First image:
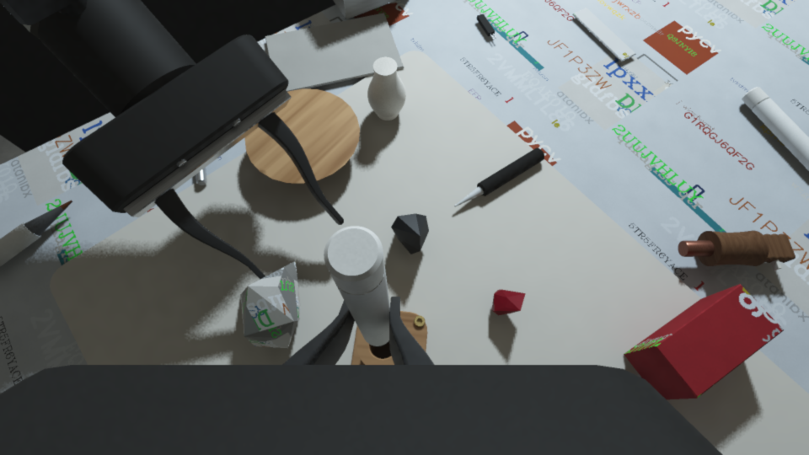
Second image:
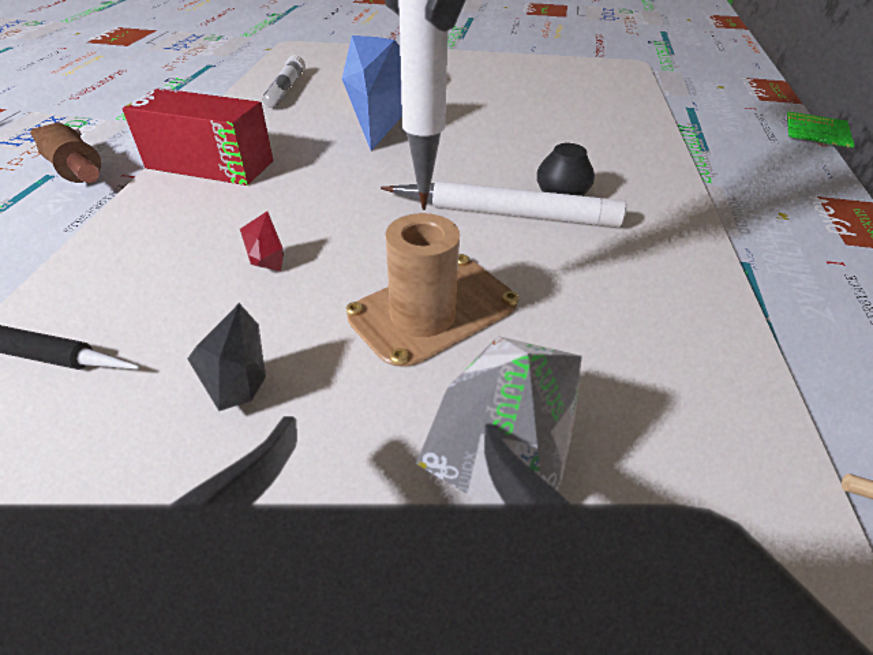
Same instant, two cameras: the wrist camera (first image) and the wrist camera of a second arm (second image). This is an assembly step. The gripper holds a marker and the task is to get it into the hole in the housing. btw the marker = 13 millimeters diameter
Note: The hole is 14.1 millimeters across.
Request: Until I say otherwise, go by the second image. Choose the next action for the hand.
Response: It's lined up and straight, so slide it straight in.
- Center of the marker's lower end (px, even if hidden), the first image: (380, 341)
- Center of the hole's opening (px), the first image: (383, 344)
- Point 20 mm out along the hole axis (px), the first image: (381, 337)
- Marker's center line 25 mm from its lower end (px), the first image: (378, 332)
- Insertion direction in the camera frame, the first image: [0.00, 0.40, 0.92]
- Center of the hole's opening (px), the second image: (422, 233)
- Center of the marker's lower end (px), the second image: (423, 209)
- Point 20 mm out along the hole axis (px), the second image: (422, 182)
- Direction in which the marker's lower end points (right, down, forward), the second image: [-0.01, 0.72, 0.70]
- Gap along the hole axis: 10.2 mm
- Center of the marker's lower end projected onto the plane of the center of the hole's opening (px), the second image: (423, 234)
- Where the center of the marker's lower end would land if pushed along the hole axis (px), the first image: (381, 344)
